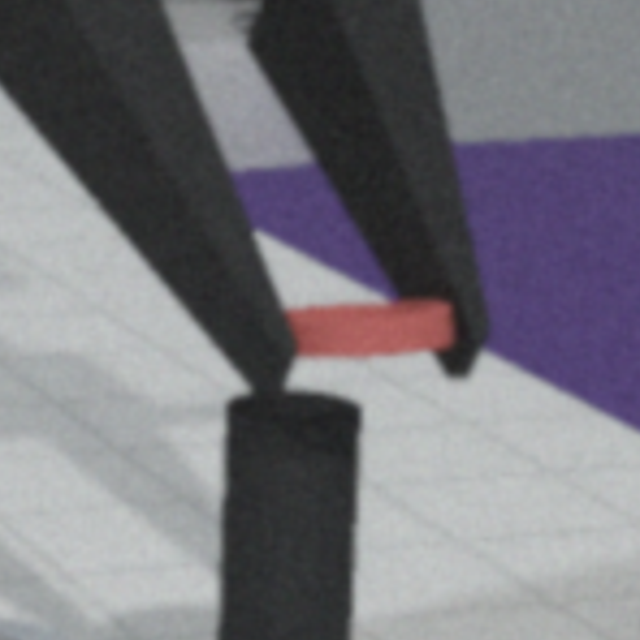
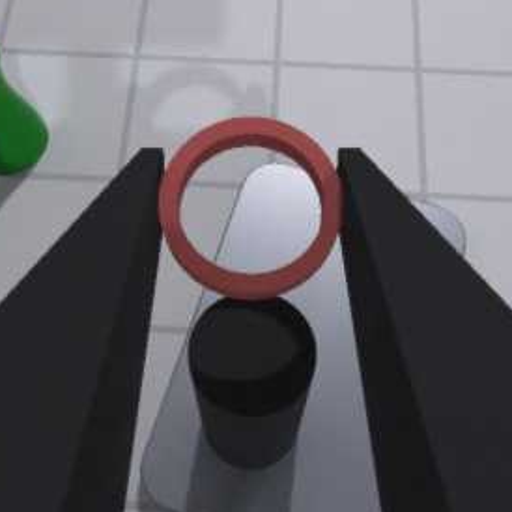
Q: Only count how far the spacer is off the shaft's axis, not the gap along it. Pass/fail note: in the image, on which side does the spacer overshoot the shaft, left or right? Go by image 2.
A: Left

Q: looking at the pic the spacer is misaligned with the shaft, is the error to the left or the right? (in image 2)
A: to the left

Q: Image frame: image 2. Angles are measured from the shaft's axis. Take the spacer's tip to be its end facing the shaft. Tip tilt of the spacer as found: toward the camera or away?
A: As found, the tip is tilted 9° away from the camera.

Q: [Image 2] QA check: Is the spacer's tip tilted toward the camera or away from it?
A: The tip is tilted 9° away from the camera.

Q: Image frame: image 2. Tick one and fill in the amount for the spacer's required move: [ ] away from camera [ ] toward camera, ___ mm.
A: Toward camera, 20 mm

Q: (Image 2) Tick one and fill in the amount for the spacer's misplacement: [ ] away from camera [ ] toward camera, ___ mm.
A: Away from camera, 20 mm

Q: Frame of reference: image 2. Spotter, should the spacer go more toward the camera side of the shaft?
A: Yes
